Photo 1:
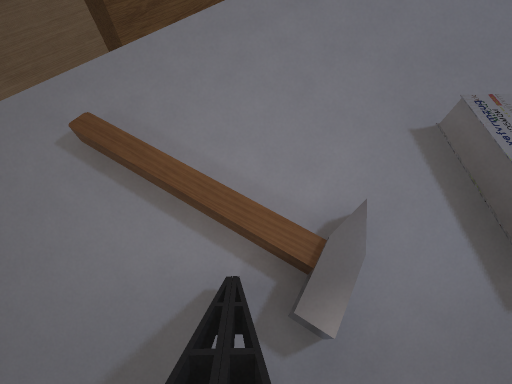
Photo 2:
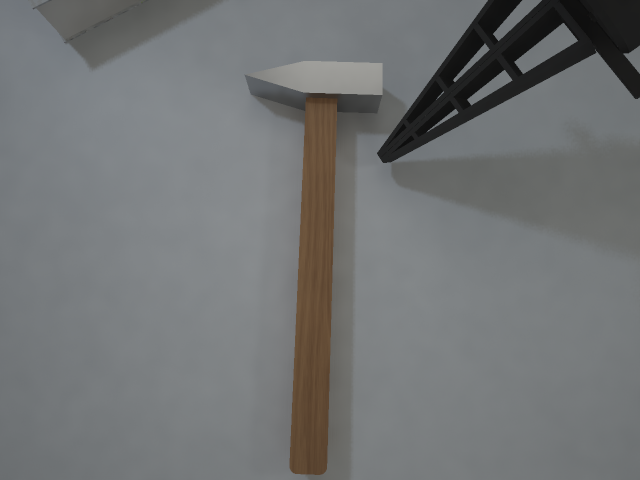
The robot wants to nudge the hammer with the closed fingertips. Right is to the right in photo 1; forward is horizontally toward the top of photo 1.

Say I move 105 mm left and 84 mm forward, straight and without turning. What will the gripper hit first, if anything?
Nothing

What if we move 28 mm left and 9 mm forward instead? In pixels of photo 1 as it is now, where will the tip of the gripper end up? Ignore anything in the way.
[189, 269]

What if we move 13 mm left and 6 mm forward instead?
[213, 274]
